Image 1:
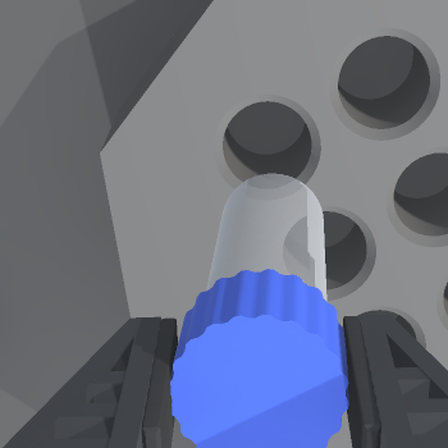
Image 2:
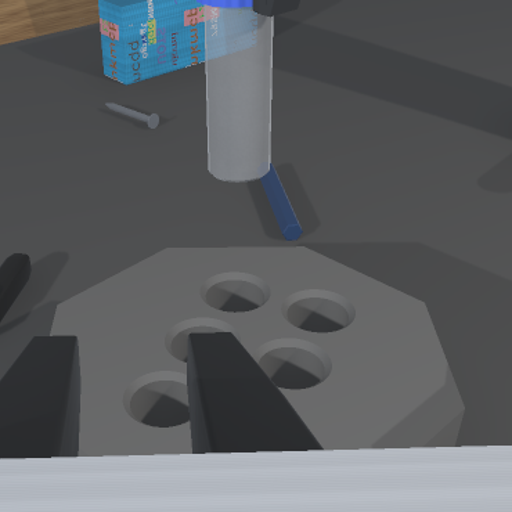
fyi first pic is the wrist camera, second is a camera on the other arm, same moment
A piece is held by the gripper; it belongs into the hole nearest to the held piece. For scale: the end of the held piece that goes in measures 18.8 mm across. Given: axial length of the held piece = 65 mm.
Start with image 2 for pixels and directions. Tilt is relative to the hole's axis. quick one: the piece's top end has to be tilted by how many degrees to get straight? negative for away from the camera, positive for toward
+2°
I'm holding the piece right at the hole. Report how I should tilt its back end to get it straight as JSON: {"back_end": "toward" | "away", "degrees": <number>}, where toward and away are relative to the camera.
{"back_end": "toward", "degrees": 2}
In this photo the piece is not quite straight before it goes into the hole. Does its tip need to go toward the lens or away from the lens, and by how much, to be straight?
Away from the lens, 2°
